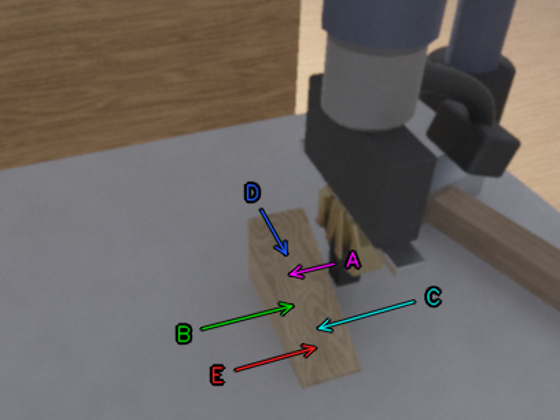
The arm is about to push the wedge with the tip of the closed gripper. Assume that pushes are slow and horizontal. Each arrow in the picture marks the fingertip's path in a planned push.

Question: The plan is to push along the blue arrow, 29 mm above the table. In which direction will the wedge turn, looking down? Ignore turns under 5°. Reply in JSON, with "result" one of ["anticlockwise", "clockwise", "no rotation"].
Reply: {"result": "no rotation"}
